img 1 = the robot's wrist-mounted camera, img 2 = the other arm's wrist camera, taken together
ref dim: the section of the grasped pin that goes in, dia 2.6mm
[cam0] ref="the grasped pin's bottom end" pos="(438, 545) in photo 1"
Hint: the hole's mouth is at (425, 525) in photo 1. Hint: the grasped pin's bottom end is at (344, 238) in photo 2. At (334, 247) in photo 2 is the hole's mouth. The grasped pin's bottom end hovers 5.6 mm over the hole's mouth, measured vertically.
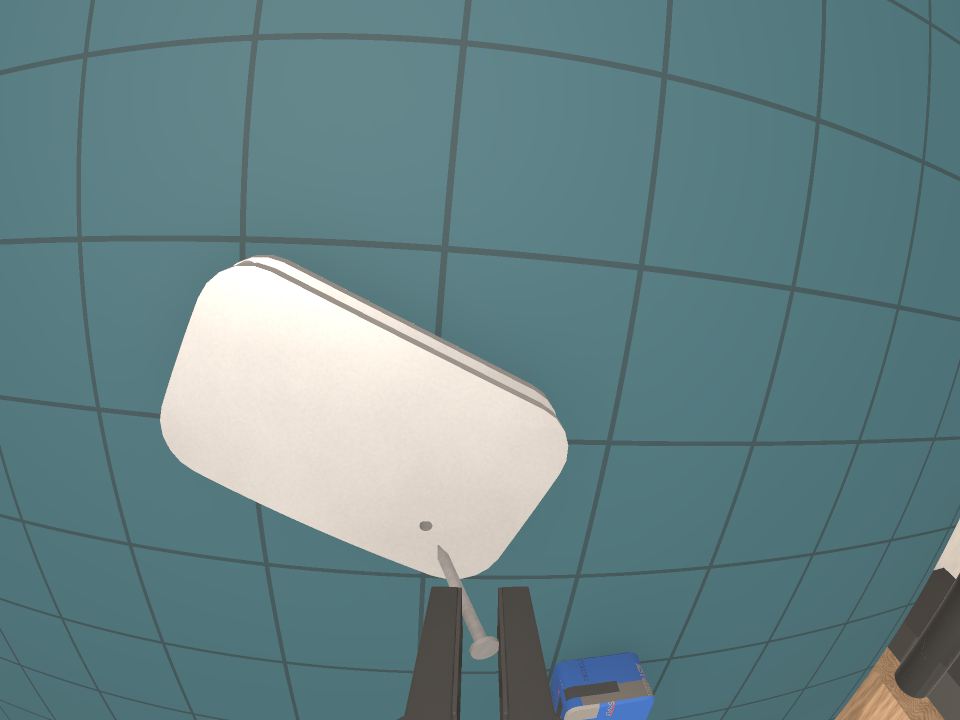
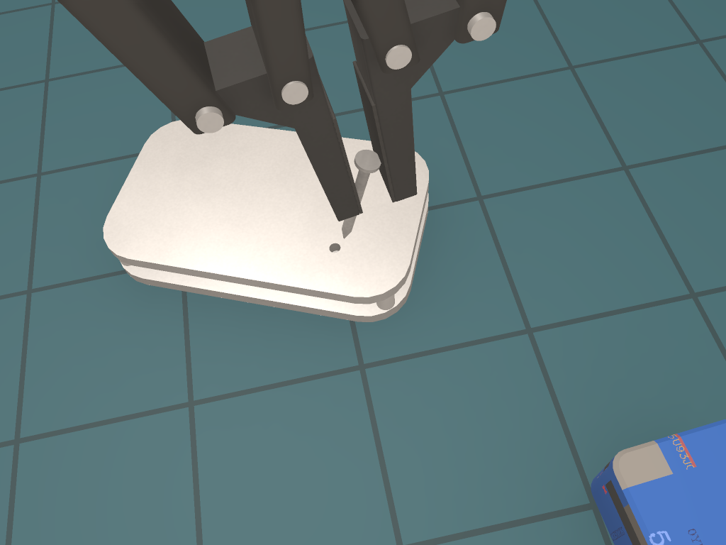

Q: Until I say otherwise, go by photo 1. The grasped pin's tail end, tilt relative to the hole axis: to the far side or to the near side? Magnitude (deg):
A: 4 degrees to the far side
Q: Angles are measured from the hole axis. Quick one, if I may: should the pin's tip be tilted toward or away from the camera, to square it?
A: Away
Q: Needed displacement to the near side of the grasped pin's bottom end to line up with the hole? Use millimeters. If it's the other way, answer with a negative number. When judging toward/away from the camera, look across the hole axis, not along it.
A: +1.5
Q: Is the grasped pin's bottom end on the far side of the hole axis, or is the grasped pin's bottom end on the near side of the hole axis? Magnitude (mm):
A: 1.5 mm to the far side
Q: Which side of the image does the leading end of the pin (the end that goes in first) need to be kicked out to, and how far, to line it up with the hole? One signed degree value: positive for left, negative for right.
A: -15°
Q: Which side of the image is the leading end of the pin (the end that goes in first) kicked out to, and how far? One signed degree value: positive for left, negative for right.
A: 15°
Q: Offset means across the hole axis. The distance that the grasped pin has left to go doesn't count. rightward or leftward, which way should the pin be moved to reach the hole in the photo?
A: leftward
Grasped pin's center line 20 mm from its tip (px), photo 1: (466, 609)
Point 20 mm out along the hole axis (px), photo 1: (426, 583)
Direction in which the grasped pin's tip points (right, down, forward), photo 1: [-0.34, -0.39, 0.86]
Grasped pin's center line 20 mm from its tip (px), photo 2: (358, 190)
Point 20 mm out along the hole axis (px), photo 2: (325, 202)
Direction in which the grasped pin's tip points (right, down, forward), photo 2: [-0.19, 0.50, 0.84]
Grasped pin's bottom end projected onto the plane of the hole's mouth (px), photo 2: (346, 249)
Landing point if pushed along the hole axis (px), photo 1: (437, 530)
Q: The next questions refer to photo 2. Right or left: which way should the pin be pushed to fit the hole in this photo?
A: It should be pushed to the left.
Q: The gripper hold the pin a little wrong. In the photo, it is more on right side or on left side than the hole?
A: Right side
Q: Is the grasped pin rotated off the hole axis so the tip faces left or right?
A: Left
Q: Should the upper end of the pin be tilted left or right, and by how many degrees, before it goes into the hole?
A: Left, 15 degrees
